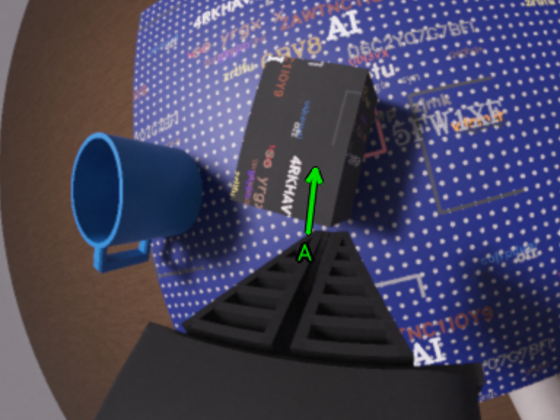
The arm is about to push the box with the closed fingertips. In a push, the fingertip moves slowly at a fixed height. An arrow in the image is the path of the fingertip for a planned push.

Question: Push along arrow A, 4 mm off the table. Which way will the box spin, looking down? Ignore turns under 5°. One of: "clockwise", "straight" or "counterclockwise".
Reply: straight
